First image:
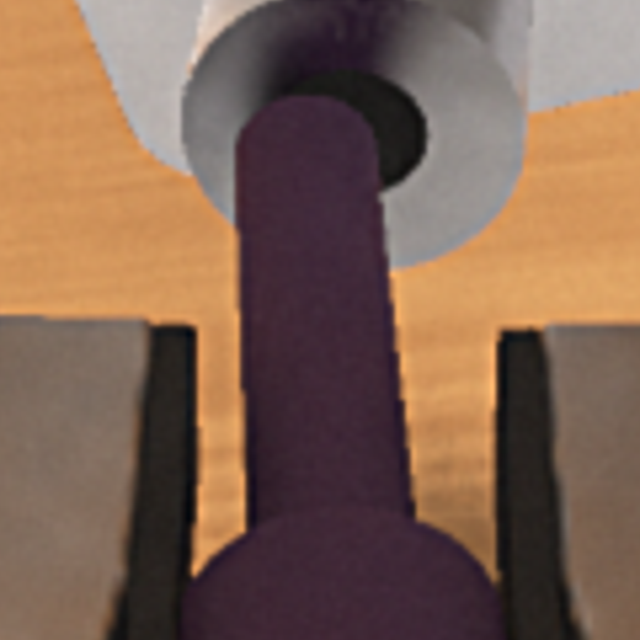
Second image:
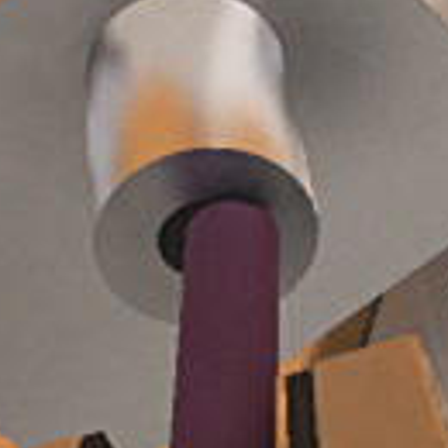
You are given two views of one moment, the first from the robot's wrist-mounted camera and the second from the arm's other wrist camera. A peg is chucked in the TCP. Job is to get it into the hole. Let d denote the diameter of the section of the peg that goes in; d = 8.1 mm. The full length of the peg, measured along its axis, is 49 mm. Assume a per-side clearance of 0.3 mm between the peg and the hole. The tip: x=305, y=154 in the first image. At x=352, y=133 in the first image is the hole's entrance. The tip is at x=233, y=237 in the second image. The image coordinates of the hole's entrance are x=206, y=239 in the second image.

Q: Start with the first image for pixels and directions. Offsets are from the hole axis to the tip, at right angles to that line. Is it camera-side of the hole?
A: No.

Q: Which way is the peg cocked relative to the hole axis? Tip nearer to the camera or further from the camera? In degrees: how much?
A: Further, 1°

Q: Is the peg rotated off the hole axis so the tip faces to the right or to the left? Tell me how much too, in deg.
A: Left, 8°

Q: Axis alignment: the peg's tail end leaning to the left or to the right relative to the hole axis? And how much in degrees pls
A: Right, 8°
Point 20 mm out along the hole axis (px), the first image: x=320, y=363
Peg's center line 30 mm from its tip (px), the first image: x=331, y=529
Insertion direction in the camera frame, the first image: [0.10, -0.45, 0.89]
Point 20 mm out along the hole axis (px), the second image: x=227, y=400
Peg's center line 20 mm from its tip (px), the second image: x=224, y=410
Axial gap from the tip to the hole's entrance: 2 mm
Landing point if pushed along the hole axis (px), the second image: x=231, y=225
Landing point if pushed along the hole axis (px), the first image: x=308, y=137
